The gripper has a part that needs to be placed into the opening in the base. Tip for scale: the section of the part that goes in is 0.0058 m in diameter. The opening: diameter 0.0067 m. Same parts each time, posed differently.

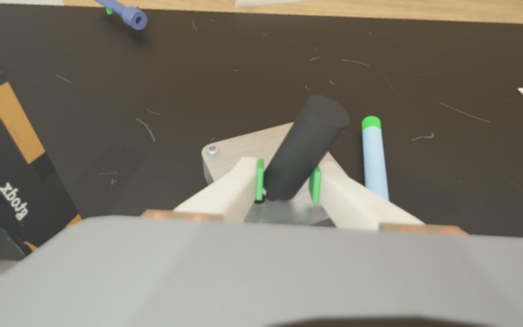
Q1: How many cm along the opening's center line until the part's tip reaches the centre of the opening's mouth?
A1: 0.10 cm

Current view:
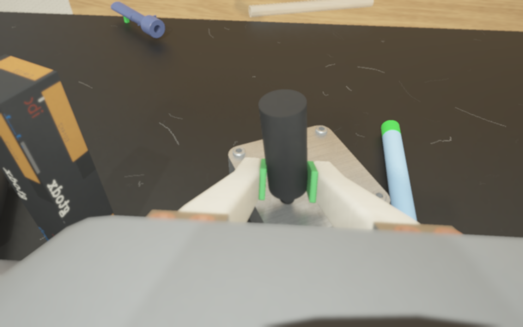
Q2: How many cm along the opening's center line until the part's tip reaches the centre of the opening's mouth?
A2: 0.23 cm

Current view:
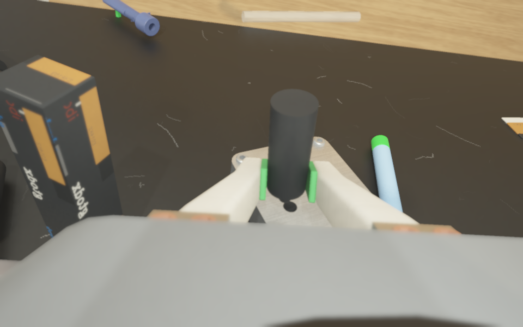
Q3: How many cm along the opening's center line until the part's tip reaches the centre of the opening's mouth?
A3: 1.06 cm

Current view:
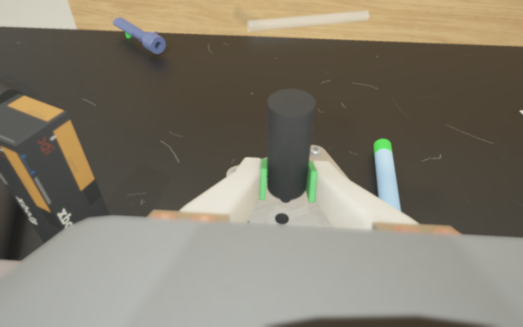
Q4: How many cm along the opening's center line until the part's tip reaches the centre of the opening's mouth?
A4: 1.59 cm

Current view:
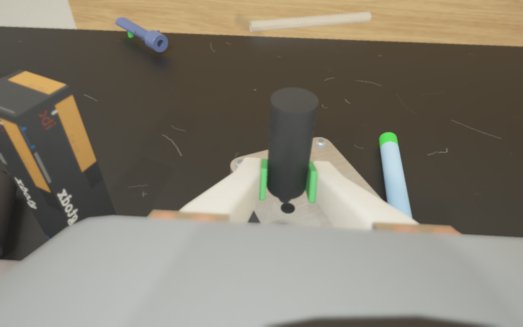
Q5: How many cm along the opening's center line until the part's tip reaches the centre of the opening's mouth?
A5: 0.87 cm

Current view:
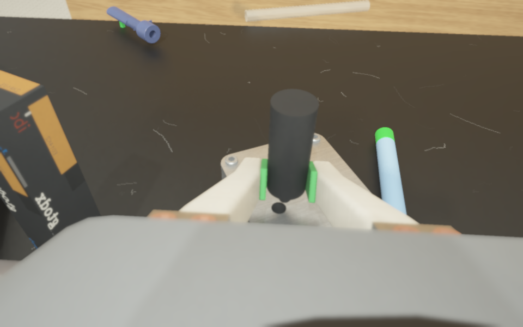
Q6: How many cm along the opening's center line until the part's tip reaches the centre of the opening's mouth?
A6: 0.52 cm

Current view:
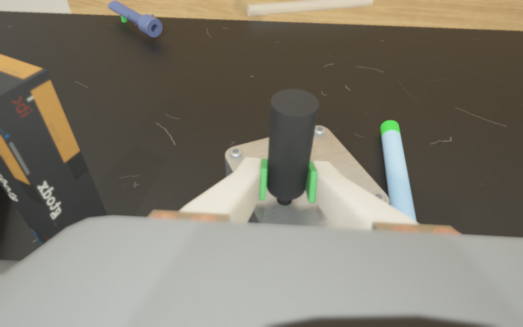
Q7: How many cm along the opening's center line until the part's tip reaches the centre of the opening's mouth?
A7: 0.06 cm

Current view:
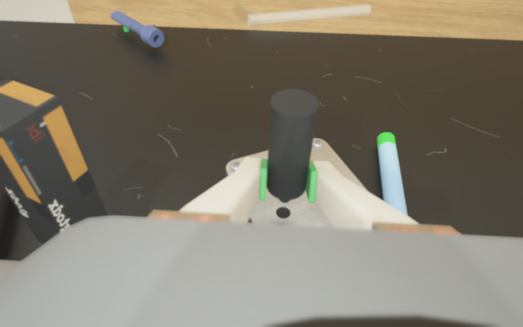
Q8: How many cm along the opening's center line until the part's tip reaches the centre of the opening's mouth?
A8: 0.93 cm
